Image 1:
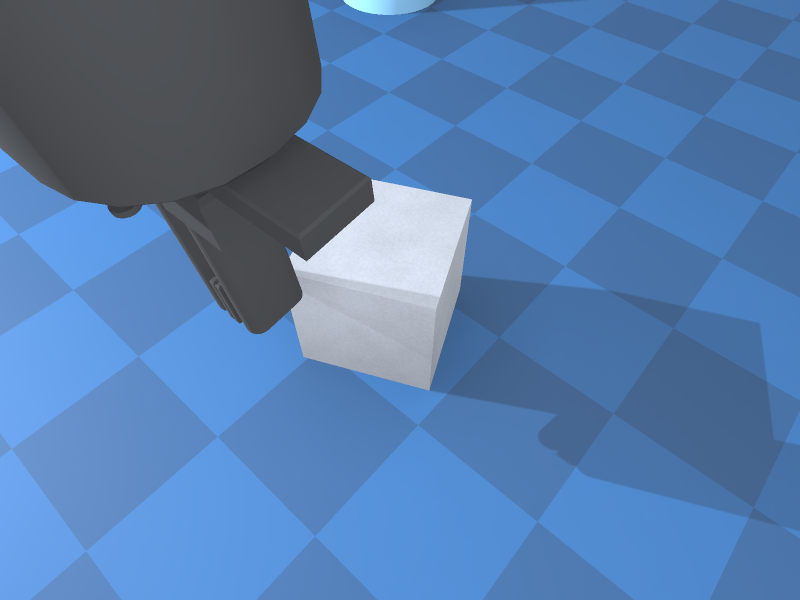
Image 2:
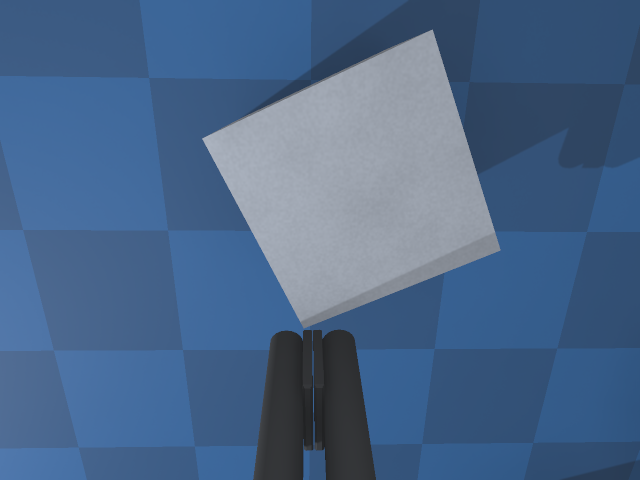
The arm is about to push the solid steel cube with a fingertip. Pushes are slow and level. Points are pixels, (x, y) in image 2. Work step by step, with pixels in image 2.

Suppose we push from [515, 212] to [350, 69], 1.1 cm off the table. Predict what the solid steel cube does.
Center of mass: [349, 174]
Looking along the push, its line passes 2.0 cm right of the center of mass.
Pushing on the right turns it counterclockwise.
Answer: It slides, and turns counterclockwise by about 40° (seen from above).
